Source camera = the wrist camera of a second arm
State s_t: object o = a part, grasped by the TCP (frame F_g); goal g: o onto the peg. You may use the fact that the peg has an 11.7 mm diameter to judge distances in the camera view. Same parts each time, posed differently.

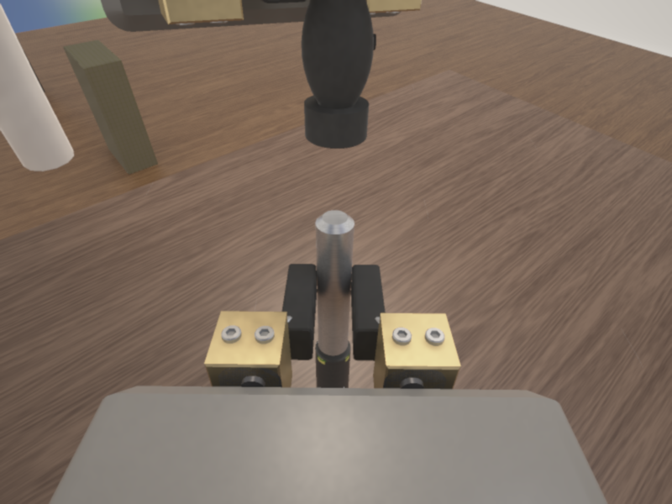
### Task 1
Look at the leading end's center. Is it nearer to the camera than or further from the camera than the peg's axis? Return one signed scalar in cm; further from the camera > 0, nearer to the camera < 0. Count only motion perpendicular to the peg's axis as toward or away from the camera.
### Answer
0.0
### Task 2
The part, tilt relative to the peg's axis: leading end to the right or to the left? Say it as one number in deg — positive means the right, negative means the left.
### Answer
0
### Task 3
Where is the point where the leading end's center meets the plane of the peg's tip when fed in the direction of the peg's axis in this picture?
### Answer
(334, 217)

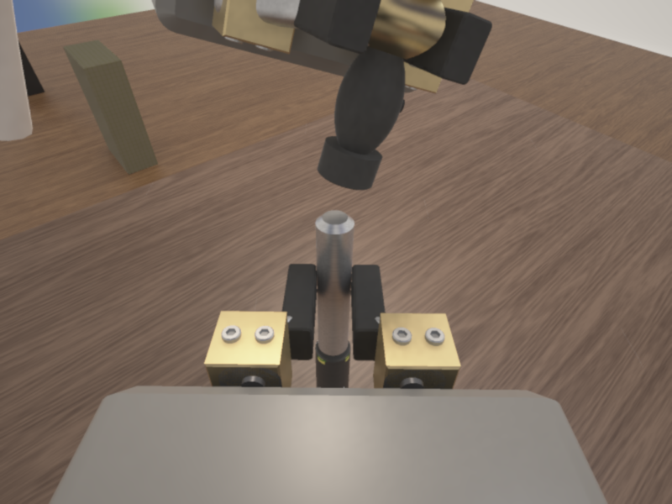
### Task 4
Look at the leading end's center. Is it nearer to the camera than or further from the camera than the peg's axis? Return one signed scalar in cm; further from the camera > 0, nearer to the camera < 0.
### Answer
0.0
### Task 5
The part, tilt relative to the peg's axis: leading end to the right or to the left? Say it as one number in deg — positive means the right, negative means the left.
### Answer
-16
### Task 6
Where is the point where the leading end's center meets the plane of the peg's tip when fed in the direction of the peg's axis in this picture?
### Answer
(343, 218)

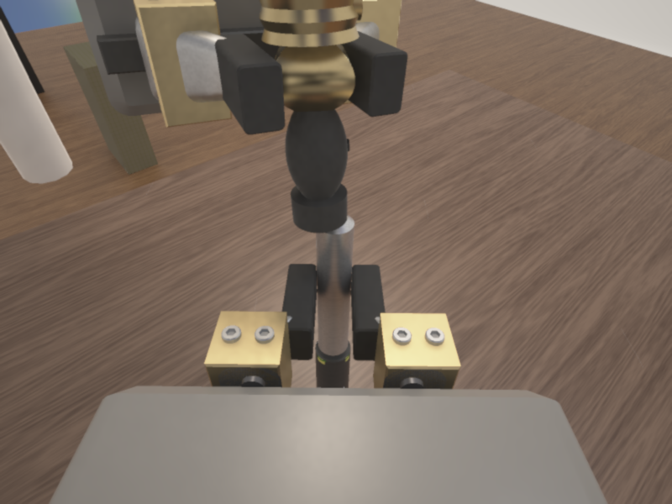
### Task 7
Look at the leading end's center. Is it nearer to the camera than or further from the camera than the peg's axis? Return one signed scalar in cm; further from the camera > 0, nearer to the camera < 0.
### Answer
-0.2
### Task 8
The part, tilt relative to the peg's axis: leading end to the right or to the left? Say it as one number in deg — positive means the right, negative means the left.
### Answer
2
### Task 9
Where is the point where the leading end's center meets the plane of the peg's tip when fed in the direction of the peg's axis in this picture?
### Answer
(320, 220)

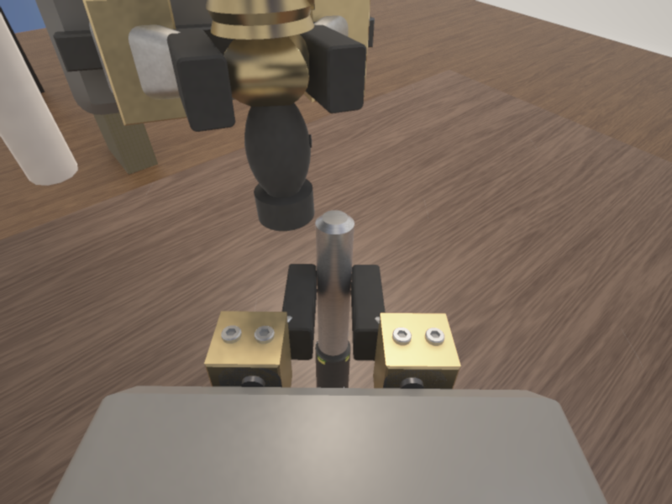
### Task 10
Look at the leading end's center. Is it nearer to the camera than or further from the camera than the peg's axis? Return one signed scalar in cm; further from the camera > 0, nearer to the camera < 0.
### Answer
-0.3
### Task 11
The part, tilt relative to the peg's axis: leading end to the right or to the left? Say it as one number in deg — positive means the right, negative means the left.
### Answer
2
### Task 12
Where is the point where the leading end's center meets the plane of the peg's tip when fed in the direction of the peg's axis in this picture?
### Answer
(287, 224)

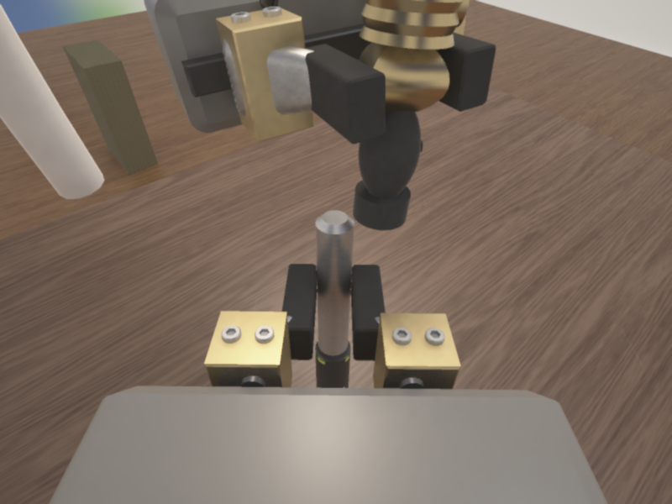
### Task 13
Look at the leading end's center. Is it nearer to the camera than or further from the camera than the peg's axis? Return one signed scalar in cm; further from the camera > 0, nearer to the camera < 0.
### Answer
0.1
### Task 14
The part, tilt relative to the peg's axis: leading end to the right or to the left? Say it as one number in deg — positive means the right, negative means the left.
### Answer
-3
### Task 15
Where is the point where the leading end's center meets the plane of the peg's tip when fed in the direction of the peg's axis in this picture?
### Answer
(379, 217)

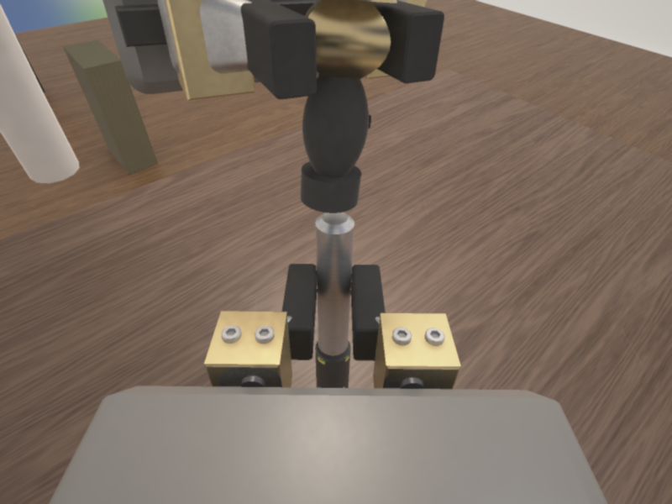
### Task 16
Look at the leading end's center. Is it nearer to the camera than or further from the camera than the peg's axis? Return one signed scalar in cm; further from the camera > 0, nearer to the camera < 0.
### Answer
-0.4
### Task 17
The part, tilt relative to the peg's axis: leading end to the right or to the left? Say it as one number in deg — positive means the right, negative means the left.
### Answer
-4
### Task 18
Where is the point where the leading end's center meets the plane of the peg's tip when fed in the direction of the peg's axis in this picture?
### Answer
(329, 225)

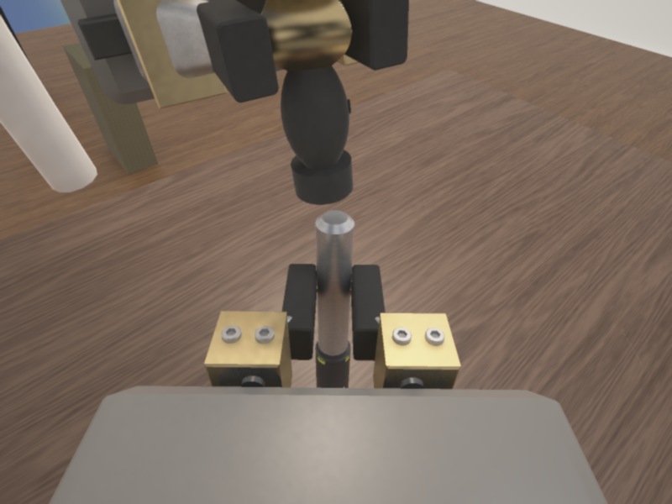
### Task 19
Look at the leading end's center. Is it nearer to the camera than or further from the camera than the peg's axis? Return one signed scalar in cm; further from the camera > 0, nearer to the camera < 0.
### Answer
-0.3
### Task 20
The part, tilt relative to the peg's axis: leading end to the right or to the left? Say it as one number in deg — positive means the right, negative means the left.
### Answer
6
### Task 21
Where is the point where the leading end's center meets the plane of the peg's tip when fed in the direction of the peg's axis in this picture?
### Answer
(324, 222)

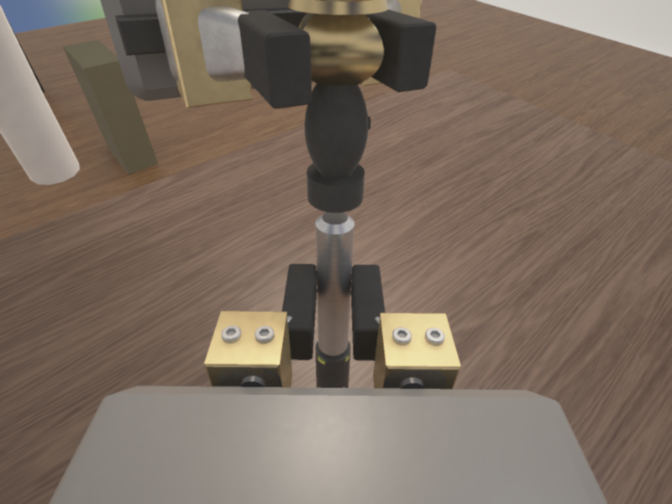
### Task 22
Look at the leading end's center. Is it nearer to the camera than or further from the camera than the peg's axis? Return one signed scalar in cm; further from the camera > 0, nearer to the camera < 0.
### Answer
0.0
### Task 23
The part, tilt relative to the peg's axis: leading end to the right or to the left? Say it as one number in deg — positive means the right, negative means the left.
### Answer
0
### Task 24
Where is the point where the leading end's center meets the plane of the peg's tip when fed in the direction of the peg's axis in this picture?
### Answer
(335, 217)
